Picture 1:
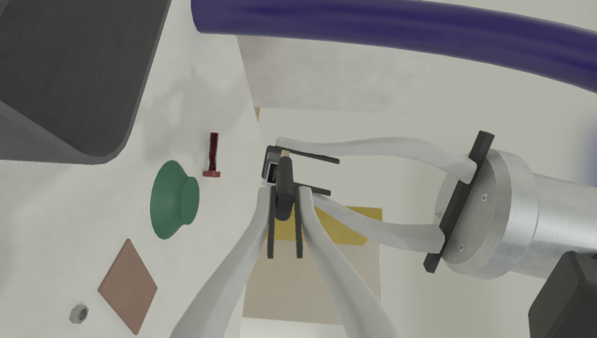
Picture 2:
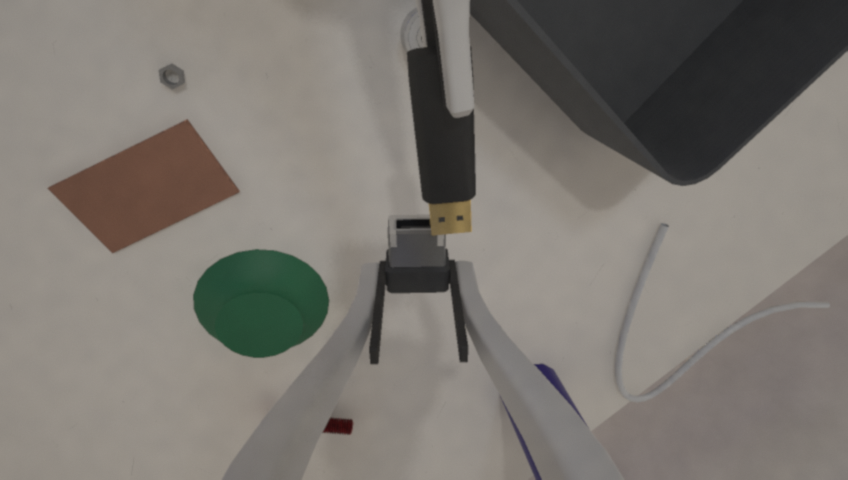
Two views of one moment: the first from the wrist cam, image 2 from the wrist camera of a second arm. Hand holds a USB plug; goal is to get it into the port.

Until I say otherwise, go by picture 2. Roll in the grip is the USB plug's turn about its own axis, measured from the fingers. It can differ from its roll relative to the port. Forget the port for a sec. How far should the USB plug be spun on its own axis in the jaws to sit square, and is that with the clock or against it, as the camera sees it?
12 degrees against the clock
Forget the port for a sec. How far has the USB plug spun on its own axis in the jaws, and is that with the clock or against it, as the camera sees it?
12 degrees with the clock
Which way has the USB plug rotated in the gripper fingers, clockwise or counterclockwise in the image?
Clockwise
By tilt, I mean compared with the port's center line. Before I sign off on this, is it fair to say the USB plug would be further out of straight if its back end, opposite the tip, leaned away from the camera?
No
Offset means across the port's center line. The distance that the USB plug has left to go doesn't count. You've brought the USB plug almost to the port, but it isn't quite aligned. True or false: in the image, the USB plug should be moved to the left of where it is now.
True
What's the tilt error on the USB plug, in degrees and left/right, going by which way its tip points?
5° right
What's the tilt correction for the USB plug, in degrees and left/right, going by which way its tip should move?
5° left
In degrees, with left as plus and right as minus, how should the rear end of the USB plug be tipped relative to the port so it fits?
-5°
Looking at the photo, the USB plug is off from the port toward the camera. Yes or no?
Yes
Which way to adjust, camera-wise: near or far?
Far.
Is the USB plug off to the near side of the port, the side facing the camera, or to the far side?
near
